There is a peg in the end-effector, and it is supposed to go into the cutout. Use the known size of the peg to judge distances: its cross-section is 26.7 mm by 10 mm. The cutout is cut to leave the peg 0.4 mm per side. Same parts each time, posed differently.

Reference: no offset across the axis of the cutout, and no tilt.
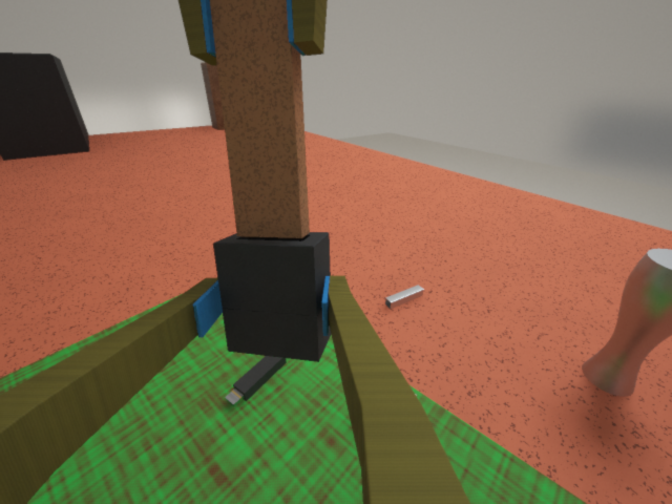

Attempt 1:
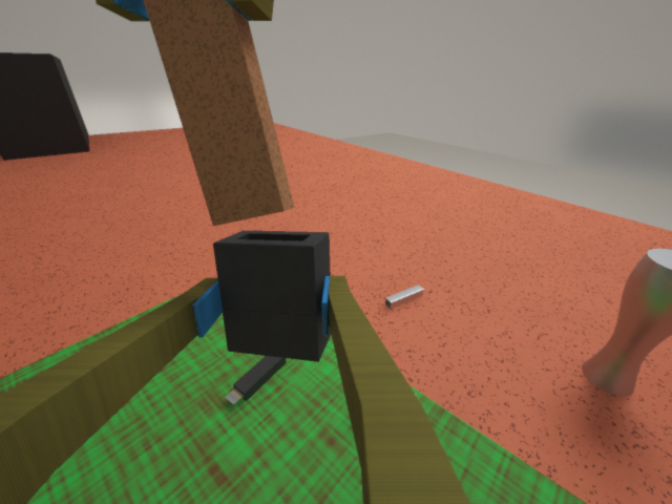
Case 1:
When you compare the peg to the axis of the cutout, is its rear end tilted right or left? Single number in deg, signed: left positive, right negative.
10
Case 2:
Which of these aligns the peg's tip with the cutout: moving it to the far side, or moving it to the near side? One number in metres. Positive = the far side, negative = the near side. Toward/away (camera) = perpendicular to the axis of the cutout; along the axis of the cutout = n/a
0.013
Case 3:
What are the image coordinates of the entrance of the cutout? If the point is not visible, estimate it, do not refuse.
[273, 237]

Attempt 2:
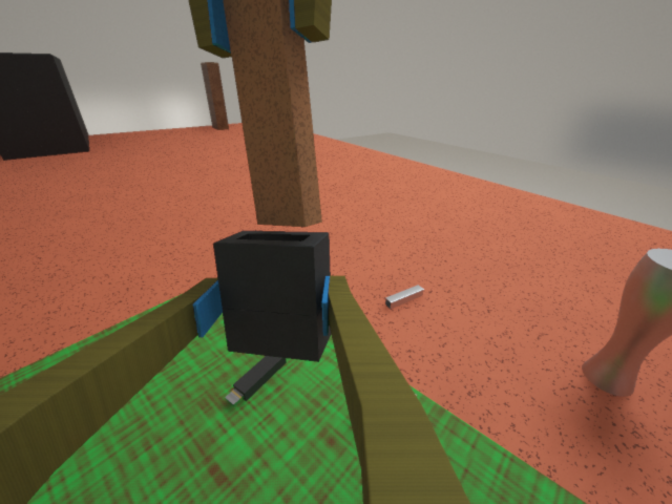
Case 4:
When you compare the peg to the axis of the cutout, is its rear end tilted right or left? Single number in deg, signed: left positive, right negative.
3
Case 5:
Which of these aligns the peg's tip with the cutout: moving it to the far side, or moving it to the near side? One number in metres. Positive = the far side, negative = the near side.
0.000
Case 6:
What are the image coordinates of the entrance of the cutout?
[273, 237]

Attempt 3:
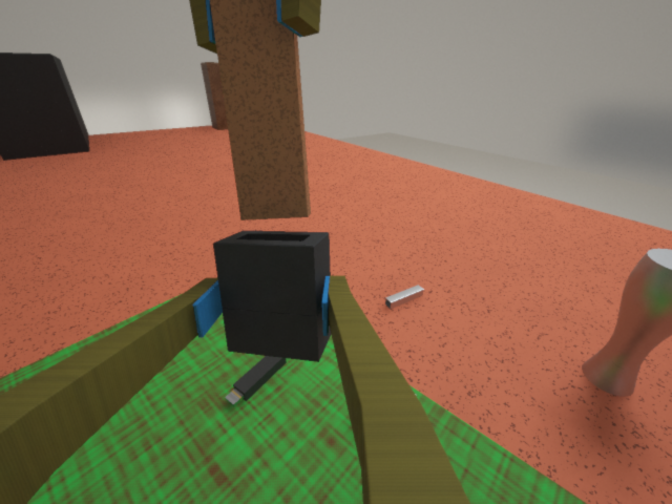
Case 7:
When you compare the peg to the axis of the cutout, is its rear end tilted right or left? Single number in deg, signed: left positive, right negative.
2
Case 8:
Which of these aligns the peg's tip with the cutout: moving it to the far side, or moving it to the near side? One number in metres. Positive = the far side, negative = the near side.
-0.005
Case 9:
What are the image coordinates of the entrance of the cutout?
[273, 237]

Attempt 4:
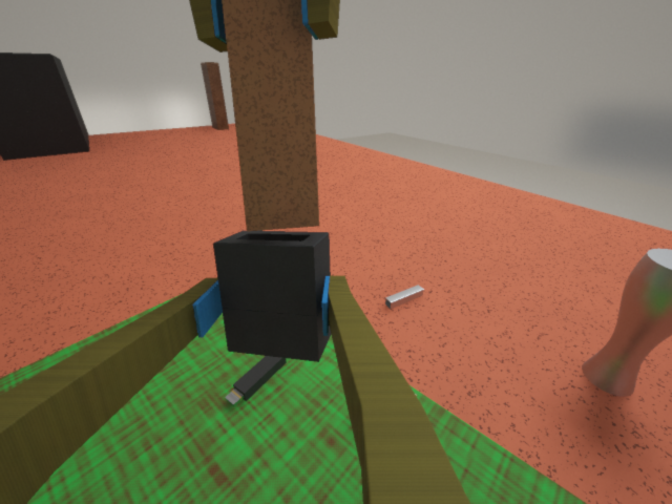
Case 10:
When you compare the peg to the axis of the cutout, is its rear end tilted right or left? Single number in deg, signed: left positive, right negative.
0
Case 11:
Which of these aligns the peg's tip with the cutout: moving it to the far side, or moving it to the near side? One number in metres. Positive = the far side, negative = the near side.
0.003
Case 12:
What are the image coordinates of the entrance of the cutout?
[273, 237]

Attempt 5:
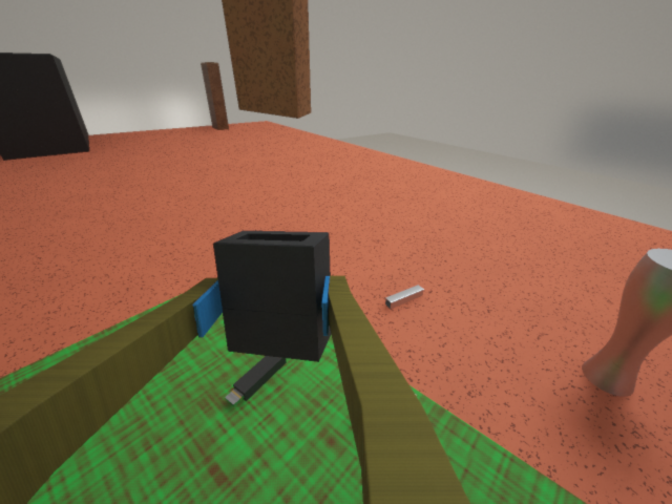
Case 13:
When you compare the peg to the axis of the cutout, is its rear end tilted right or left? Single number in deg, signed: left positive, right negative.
2
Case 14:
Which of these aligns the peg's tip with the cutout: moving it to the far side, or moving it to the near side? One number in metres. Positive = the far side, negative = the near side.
-0.009
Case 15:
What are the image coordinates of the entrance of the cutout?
[273, 237]

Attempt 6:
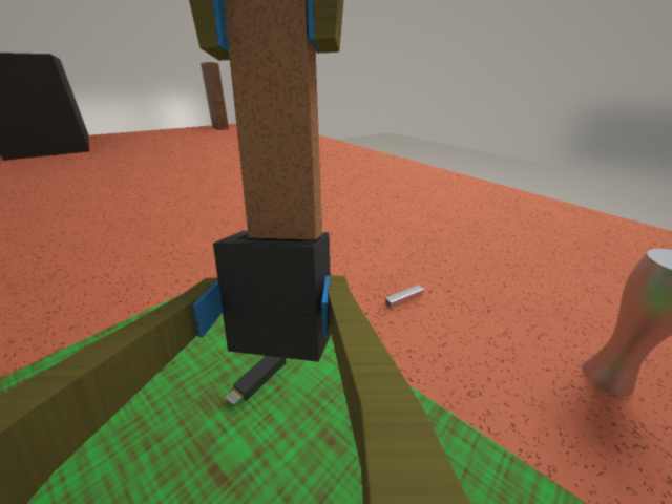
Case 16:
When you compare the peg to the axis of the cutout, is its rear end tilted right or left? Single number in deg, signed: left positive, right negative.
0
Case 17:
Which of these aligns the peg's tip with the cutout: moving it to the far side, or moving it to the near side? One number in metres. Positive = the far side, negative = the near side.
0.004
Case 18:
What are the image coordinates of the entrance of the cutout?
[273, 237]

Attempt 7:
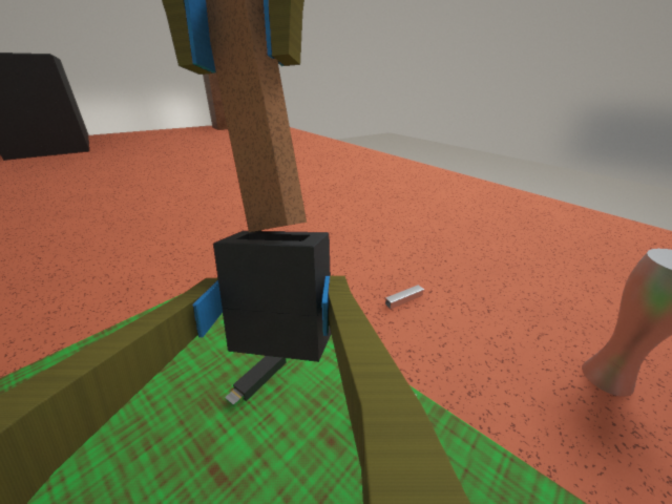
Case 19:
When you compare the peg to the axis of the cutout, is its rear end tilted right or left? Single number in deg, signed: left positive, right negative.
6
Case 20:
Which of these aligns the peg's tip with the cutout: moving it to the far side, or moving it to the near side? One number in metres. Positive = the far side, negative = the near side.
-0.003
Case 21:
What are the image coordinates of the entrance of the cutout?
[273, 237]
